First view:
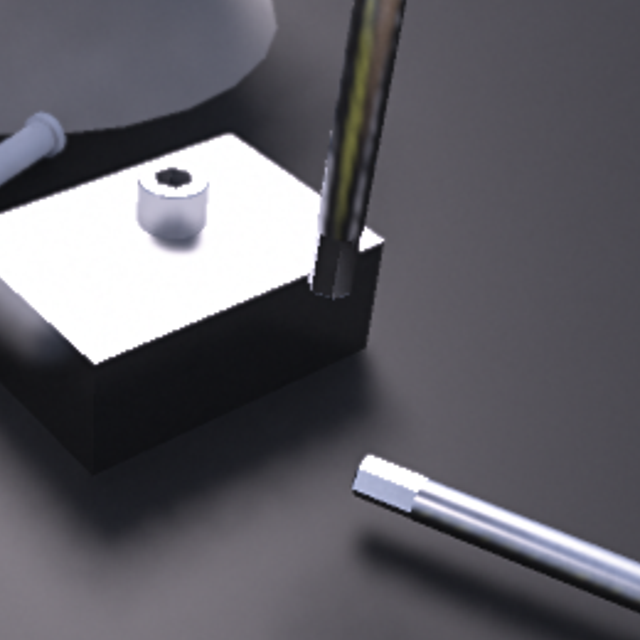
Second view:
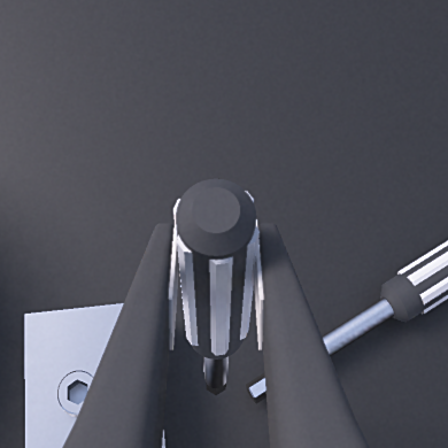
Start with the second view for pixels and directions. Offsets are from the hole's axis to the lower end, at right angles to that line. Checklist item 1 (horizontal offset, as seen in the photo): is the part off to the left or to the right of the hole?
Right

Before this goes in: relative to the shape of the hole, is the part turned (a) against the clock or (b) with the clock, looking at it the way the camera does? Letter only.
b

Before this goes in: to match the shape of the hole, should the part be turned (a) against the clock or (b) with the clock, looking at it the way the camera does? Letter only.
a

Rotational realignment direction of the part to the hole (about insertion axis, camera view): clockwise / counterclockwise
counterclockwise

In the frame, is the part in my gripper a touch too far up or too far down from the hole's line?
up

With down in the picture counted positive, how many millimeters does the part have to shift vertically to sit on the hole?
2 mm

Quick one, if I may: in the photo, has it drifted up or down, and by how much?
Up, 2 mm

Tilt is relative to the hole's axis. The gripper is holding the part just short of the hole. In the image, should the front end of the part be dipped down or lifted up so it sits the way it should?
up

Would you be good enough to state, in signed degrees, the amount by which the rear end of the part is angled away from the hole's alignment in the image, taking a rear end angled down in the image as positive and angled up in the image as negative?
-4.6°

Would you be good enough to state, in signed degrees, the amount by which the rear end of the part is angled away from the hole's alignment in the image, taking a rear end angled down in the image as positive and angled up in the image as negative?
-4.6°

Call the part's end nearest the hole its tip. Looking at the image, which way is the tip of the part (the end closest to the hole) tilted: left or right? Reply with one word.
right

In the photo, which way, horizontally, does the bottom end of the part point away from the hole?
Right
